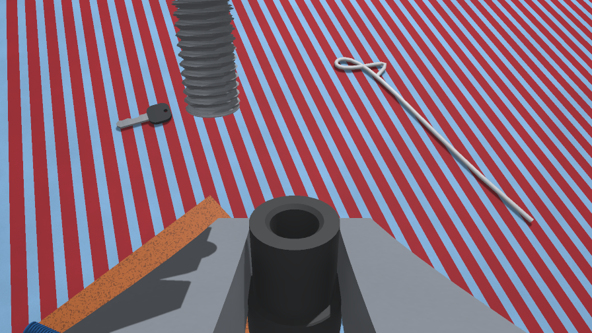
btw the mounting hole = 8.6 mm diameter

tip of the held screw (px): (213, 108)
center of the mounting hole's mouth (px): (294, 220)
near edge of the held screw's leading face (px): (211, 118)
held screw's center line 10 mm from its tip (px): (206, 38)
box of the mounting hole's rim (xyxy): [269, 205, 319, 235]
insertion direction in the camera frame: [0.00, 0.88, 0.47]
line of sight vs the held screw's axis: 71°
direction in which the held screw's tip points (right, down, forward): [0.00, 0.88, 0.47]
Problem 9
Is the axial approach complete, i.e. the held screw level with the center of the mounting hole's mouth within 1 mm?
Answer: no
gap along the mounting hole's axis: 19.8 mm
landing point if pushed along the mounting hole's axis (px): (224, 218)
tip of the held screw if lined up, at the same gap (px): (294, 109)
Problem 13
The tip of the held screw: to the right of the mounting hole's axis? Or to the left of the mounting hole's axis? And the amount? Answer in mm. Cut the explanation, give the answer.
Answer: 11.8 mm left
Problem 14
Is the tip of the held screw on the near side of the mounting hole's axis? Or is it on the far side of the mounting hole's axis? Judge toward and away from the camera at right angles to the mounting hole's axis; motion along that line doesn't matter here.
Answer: far side
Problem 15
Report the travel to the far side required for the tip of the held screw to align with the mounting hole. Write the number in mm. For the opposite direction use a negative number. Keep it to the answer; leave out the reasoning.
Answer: -1.7
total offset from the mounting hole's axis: 11.9 mm
